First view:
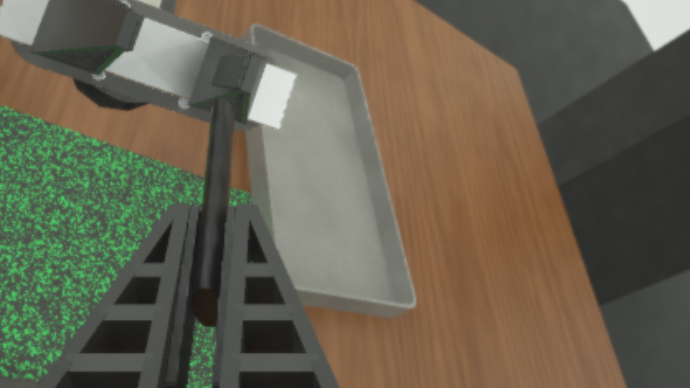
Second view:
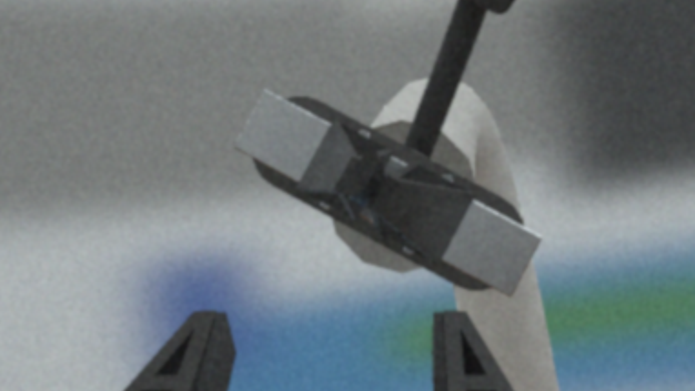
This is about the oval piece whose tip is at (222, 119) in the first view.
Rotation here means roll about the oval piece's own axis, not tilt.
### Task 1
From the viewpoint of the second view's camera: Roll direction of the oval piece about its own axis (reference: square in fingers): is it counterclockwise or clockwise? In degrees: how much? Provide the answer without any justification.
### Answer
0.0°
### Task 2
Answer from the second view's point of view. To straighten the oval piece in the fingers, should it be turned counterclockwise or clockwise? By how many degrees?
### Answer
0.0°
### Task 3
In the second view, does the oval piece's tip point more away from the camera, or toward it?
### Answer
Toward
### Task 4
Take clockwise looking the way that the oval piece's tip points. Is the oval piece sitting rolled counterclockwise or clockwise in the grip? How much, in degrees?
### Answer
0.0°
